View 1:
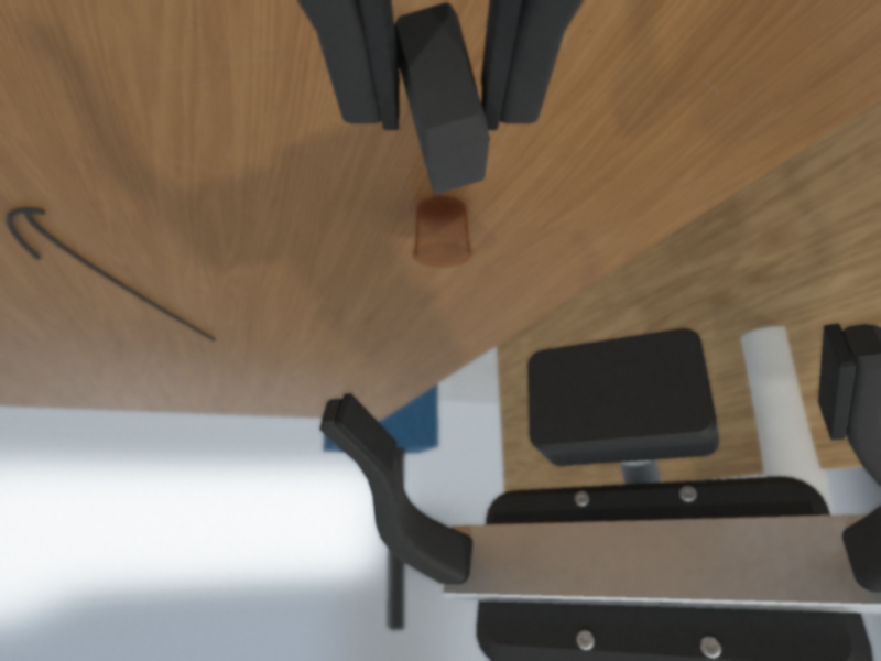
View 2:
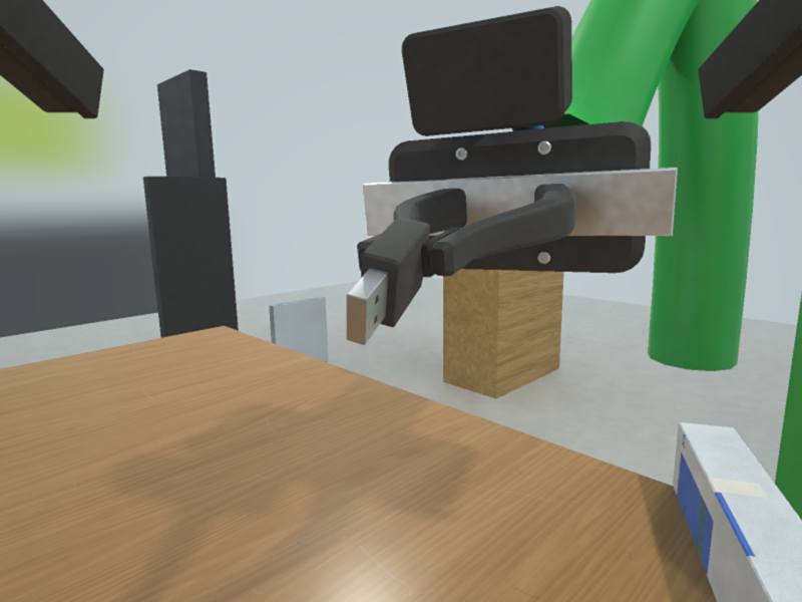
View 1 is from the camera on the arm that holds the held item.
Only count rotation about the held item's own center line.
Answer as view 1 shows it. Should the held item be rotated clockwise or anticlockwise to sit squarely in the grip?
clockwise
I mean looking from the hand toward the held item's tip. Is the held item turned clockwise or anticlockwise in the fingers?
anticlockwise
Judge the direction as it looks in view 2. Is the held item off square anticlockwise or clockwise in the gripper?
clockwise
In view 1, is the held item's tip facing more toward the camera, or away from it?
away
